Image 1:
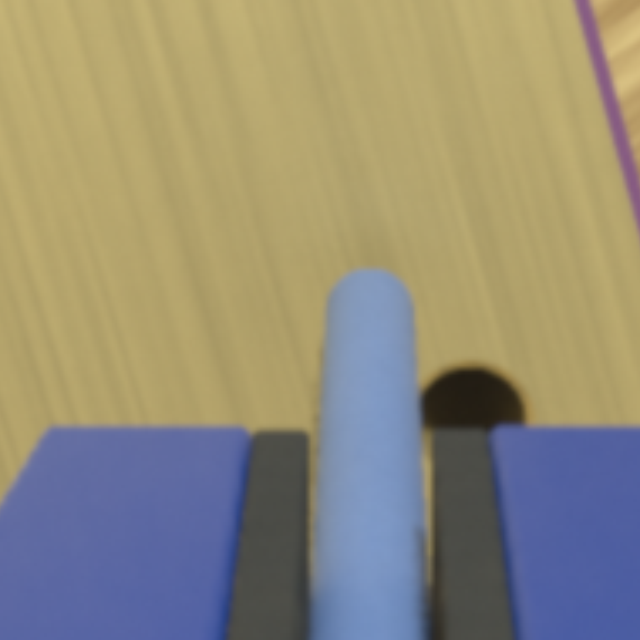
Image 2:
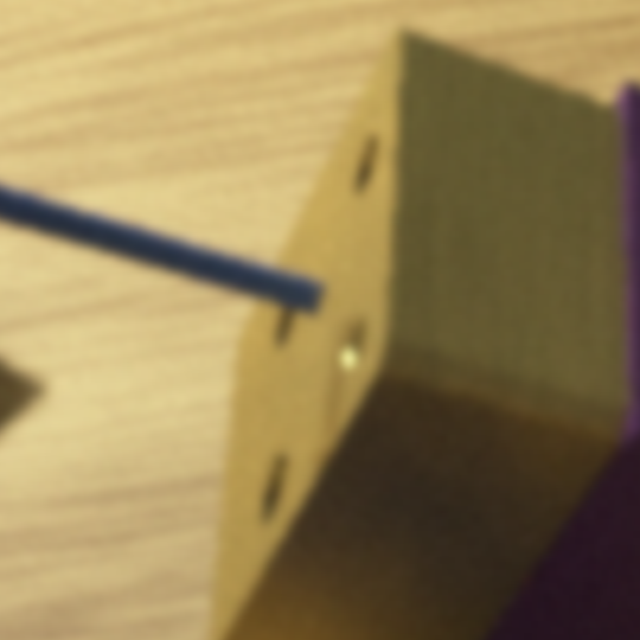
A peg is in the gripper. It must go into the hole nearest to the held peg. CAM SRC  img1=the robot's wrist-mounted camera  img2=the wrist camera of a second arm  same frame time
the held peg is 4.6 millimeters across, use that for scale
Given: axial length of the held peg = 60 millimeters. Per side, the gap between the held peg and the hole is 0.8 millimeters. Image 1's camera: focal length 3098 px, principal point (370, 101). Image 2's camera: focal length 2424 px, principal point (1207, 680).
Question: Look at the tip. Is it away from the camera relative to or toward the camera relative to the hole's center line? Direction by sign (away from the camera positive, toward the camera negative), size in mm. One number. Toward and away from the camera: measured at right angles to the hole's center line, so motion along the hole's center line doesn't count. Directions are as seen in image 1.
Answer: -7.6
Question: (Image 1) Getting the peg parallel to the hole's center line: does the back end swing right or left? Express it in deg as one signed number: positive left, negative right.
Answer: 0
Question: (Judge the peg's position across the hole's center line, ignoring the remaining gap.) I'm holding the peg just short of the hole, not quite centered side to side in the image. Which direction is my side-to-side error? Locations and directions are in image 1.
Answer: Leftward.
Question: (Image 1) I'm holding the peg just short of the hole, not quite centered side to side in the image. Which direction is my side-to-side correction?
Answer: Rightward.
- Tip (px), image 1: (369, 310)
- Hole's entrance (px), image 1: (470, 423)
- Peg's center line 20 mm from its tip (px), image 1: (370, 418)
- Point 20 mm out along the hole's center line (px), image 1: (484, 543)
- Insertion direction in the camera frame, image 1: [0.00, -0.18, 0.98]
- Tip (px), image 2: (319, 299)
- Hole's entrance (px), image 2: (355, 342)
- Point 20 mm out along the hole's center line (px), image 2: (188, 293)
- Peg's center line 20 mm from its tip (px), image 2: (153, 249)
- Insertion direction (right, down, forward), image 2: [0.81, 0.22, 0.54]
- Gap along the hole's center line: 3.9 mm
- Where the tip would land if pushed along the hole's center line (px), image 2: (350, 309)
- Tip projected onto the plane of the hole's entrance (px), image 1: (369, 292)
